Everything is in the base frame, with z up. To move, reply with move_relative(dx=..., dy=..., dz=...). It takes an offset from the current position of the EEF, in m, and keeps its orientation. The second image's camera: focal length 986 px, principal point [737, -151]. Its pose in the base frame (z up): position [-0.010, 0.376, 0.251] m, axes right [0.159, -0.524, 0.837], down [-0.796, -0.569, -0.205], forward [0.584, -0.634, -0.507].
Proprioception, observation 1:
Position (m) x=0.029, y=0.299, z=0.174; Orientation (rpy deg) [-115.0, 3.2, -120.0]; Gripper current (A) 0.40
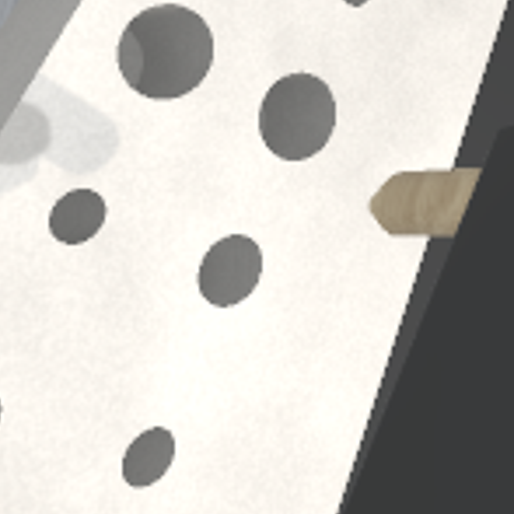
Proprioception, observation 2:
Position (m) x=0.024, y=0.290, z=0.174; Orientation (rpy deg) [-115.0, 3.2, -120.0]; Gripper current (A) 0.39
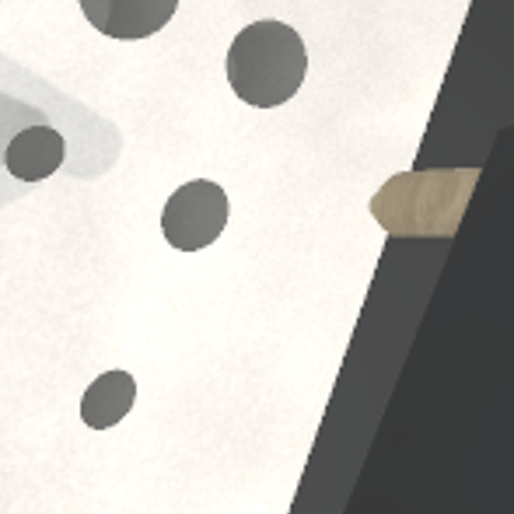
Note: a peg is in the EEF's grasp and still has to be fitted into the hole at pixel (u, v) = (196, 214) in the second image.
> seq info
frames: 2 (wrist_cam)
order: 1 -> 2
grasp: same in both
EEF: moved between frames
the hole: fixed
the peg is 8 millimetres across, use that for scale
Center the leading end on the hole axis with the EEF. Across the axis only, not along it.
move_relative(dx=-0.001, dy=0.000, dz=0.000)
